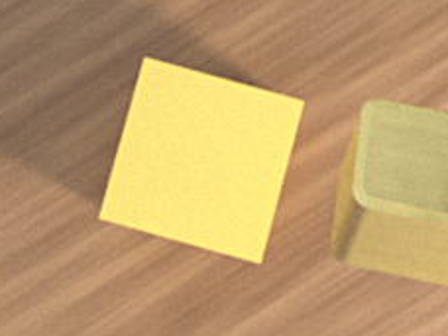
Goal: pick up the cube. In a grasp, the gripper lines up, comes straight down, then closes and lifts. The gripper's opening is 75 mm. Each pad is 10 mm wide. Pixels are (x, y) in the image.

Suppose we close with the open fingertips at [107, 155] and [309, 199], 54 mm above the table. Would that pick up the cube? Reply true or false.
true
